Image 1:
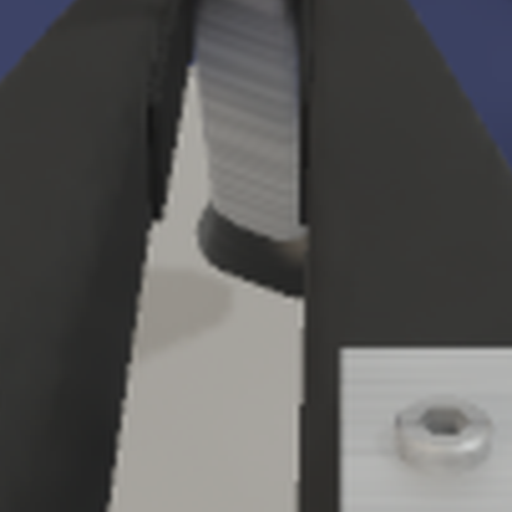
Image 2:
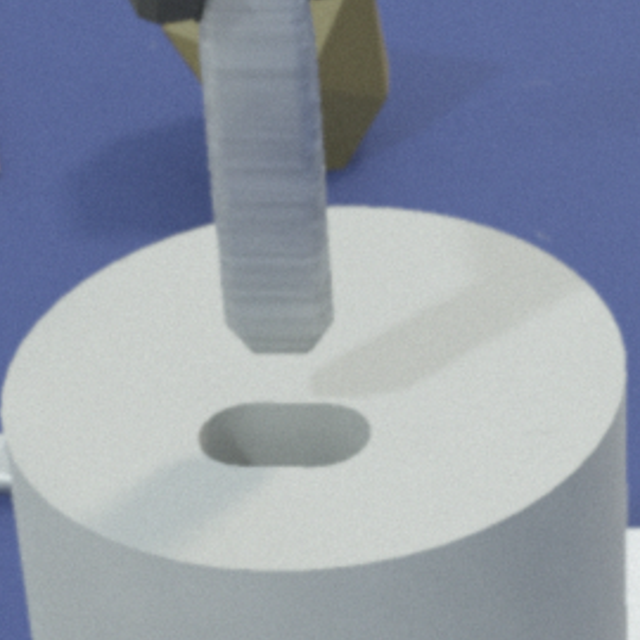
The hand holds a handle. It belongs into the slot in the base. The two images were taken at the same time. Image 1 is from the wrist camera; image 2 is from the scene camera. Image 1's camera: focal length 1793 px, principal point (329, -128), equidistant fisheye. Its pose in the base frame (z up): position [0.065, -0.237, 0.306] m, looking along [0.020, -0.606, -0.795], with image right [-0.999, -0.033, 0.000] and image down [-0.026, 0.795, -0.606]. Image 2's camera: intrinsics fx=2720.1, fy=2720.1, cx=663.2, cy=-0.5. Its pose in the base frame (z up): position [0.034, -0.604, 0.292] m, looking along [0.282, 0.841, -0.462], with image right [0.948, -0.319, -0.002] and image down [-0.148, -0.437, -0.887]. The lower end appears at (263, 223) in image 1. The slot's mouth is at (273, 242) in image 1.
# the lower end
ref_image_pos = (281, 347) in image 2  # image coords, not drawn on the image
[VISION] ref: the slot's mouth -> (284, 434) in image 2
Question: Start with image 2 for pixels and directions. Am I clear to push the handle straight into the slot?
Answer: Yes. It's lined up and straight, so slide it straight in.
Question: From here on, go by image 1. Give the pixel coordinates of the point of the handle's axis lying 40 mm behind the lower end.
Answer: (251, 52)
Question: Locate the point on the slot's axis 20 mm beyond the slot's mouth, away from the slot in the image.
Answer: (269, 169)
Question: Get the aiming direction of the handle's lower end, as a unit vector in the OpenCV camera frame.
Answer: [0.00, 0.60, 0.80]
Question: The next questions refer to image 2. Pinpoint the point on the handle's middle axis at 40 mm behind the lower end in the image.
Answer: (258, 51)
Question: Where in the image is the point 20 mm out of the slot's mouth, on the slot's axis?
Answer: (273, 294)
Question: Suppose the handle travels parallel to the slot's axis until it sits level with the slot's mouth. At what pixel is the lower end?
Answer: (287, 420)
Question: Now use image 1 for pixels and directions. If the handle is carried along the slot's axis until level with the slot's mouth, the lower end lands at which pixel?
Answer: (266, 260)
